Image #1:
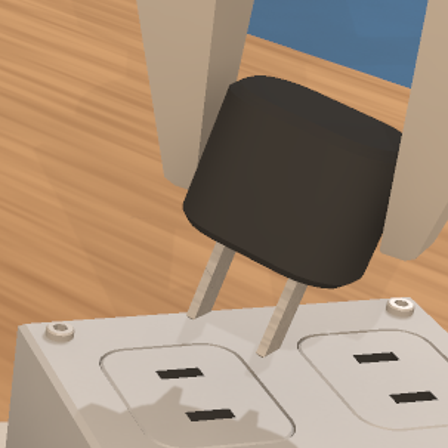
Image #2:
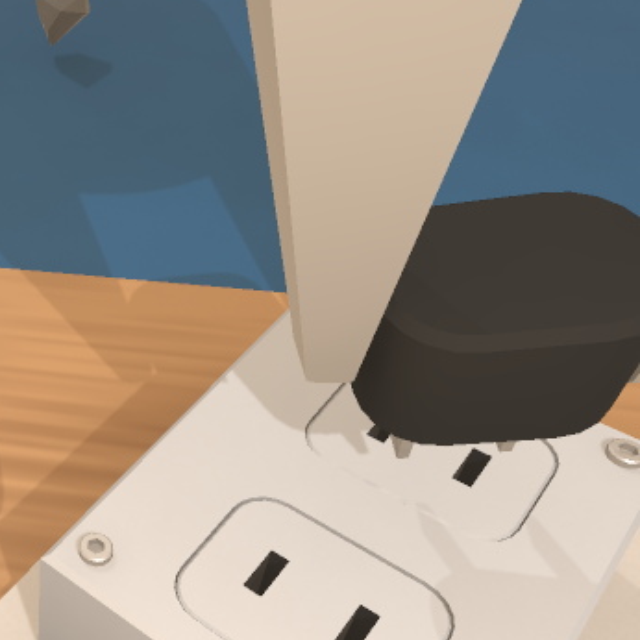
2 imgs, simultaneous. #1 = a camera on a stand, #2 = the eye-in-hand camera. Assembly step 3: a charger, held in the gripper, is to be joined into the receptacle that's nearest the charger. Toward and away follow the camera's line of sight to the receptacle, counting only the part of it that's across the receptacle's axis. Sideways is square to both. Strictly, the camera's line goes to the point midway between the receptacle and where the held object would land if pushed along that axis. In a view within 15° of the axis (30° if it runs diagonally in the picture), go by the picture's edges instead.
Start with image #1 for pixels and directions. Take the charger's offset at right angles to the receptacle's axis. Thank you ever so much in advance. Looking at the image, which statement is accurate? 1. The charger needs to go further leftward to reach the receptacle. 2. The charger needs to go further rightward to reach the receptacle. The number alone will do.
1
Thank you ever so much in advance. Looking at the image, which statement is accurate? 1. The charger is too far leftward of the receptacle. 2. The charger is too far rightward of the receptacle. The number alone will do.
2
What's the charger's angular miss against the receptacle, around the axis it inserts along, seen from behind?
40 degrees counterclockwise
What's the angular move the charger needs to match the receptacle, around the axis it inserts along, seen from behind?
40 degrees clockwise
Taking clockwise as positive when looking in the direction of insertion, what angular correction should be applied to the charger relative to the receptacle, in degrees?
40°
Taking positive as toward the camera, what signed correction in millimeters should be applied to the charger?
+4.8 mm
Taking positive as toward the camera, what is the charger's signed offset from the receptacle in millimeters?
-4.8 mm
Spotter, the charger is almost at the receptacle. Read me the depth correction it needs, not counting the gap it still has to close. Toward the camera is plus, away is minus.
+4.8 mm
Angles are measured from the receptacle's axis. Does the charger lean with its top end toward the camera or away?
away
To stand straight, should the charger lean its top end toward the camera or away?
toward
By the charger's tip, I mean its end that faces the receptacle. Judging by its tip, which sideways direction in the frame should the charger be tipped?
Right
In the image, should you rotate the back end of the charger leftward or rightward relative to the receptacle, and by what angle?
Leftward, 12°
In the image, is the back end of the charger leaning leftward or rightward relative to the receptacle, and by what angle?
Rightward, 12°
